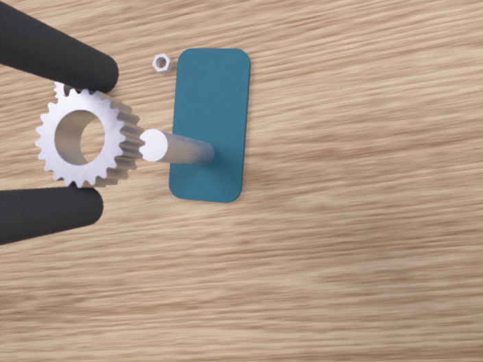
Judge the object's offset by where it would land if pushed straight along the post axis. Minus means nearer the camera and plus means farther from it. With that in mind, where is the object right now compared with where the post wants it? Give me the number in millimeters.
-1 mm
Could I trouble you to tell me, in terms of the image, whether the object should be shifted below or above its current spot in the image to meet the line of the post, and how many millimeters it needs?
Above, 2 mm
